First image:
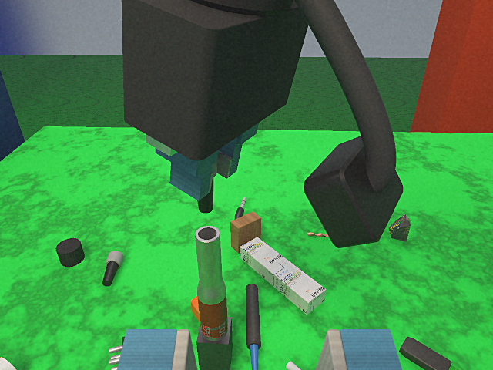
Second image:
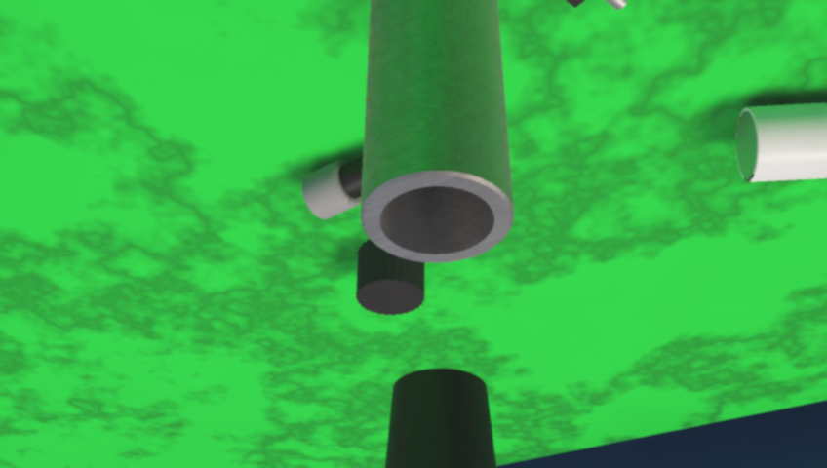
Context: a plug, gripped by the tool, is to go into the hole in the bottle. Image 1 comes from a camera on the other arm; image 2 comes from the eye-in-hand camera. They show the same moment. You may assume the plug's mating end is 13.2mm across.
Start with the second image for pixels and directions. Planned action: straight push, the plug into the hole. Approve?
Yes. It's lined up and straight, so guide it straight in.
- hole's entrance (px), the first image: (207, 233)
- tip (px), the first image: (205, 209)
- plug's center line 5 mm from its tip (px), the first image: (205, 203)
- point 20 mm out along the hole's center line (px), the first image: (205, 211)
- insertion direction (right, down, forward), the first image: [0.00, 0.85, 0.53]
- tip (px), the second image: (439, 389)
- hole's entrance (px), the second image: (437, 222)
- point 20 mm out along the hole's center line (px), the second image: (439, 369)
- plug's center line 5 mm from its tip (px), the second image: (440, 433)
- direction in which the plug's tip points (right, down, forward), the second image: [0.01, -0.81, 0.58]
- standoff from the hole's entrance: 22.5 mm
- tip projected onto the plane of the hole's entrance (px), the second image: (437, 220)
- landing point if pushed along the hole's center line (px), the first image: (207, 233)

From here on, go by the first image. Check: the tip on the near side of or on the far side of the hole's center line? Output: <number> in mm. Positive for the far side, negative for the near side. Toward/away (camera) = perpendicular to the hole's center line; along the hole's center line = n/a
-0.2

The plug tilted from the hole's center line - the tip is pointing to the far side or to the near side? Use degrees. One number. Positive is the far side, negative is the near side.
0

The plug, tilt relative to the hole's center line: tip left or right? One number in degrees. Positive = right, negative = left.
0
